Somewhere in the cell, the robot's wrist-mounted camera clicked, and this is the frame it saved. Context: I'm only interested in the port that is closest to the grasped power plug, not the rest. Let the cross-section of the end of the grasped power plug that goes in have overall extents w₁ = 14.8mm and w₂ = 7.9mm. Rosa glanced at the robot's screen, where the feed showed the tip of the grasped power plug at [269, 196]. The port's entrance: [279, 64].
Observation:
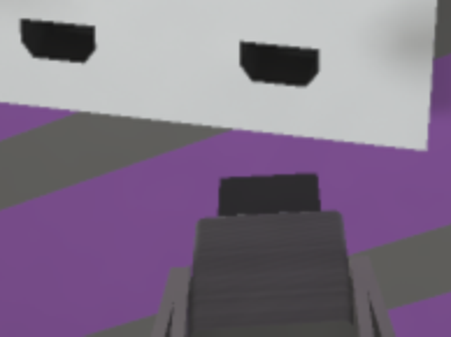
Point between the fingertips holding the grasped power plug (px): [271, 305]
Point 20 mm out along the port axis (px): [256, 128]
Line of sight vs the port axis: 33.6°
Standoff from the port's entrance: 38.1 mm
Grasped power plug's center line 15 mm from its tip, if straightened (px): [247, 270]
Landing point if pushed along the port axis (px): [309, 61]
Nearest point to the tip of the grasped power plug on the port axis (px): [232, 200]
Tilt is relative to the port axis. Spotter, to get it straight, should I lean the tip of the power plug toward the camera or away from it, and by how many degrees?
Toward the camera, 4.8°
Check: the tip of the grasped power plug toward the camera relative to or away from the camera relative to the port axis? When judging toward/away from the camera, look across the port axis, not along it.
Toward
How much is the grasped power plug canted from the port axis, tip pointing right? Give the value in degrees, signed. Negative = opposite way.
-11.4
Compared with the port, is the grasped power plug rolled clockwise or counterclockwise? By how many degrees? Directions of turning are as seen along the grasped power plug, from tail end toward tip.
Counterclockwise, 2.1°
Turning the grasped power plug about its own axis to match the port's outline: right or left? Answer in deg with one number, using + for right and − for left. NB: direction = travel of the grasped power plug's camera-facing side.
+2.1
